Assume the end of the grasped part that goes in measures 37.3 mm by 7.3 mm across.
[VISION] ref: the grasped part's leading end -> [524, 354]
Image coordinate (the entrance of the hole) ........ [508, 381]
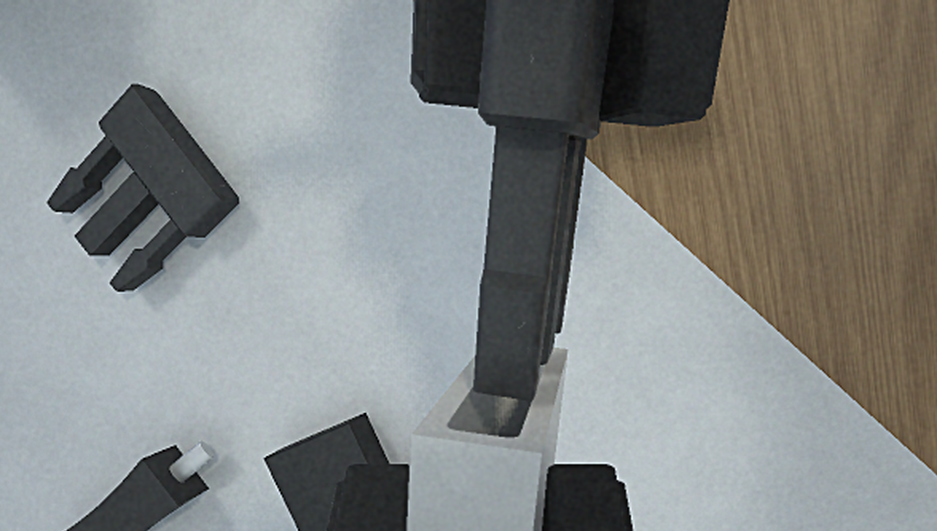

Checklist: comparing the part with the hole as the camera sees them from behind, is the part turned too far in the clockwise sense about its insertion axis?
Yes
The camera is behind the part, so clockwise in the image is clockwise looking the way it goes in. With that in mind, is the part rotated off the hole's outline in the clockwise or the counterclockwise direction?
It's rotated off in the clockwise direction.
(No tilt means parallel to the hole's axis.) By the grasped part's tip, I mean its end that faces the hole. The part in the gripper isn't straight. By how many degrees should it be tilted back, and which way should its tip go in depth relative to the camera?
3°, tip toward the camera
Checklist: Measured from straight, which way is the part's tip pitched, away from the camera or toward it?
The tip is pitched 3° away from the camera.
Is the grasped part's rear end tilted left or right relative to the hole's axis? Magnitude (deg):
right, 1°
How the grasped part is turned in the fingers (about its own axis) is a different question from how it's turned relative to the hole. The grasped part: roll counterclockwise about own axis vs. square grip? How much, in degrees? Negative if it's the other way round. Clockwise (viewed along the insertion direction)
-20
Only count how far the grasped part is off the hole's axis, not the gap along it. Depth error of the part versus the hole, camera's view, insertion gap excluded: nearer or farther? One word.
farther
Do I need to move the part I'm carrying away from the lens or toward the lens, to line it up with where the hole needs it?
I need to move it toward the lens.
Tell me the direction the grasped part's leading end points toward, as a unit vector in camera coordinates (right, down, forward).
[-0.09, 0.93, 0.36]
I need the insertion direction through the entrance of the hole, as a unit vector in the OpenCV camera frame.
[-0.08, 0.95, 0.30]
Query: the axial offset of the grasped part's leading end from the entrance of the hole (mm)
2.0 mm
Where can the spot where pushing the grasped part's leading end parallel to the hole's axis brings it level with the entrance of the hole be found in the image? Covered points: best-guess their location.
[523, 368]
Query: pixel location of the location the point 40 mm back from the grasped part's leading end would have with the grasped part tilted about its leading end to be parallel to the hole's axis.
[556, 40]
